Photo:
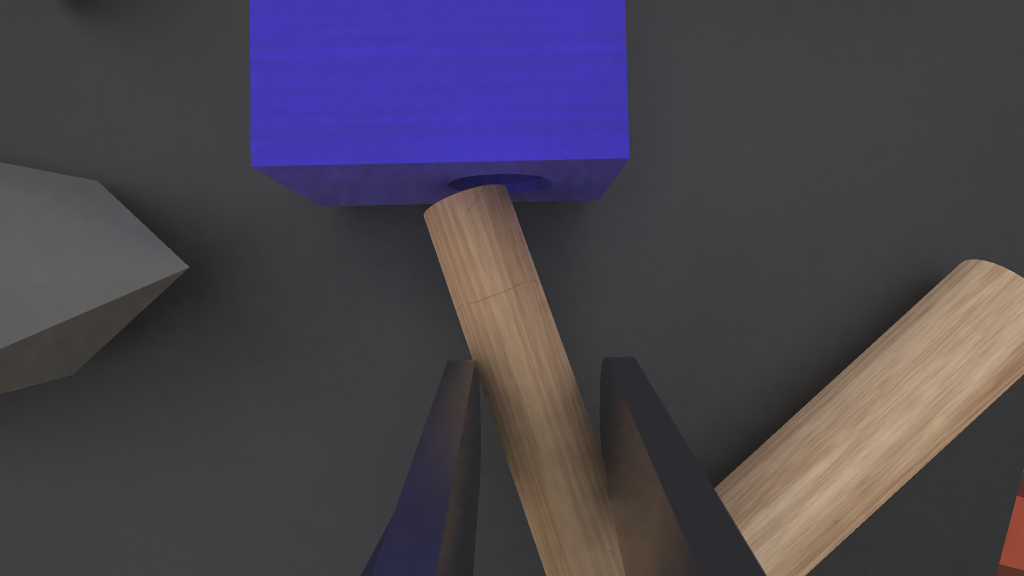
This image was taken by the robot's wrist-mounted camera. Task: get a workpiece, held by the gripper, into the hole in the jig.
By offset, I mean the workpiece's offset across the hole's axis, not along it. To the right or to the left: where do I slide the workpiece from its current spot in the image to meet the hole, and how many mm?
To the right, 6 mm
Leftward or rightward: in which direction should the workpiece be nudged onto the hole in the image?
Rightward
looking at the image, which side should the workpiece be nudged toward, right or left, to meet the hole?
right
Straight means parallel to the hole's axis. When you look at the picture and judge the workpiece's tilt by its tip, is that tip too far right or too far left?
The tip is too far left.
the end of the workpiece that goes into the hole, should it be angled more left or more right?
right
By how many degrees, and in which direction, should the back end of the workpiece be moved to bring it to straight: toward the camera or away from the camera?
6°, away from the camera
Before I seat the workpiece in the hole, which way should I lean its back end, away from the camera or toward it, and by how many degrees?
Away from the camera, by 6 degrees.
